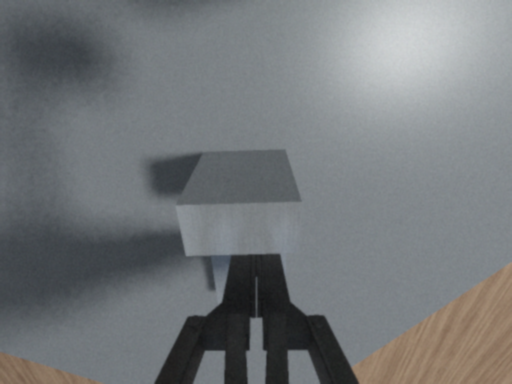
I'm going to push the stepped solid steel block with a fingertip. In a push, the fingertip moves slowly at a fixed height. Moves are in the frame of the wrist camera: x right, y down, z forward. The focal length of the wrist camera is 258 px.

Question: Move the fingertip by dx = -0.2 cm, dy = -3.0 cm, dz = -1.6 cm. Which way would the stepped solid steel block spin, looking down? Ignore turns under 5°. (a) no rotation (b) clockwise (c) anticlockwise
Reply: a

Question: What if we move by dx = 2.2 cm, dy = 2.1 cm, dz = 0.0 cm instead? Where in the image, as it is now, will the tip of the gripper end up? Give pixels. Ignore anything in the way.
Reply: (297, 293)

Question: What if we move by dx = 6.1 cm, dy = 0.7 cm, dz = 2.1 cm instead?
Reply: (354, 256)

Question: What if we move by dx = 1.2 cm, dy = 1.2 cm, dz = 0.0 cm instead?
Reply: (278, 277)

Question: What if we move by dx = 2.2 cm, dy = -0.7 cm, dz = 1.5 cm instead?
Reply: (292, 236)

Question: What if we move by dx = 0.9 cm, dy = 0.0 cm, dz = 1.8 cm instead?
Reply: (270, 247)

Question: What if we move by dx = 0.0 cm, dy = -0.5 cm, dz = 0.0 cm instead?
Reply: (255, 245)

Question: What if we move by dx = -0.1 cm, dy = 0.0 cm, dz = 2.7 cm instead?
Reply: (254, 243)
